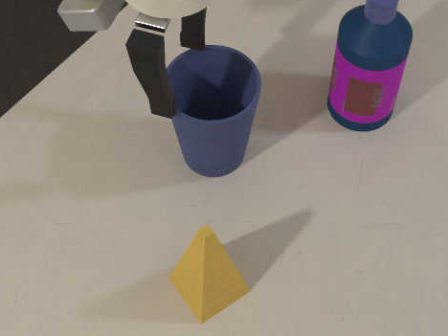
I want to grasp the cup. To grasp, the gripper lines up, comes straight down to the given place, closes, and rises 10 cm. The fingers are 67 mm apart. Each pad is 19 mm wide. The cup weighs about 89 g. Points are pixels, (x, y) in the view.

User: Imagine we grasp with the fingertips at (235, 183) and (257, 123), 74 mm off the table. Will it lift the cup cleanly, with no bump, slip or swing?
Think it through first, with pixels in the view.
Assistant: Way in: a finger hits the cup at (257, 98).
Answer: No
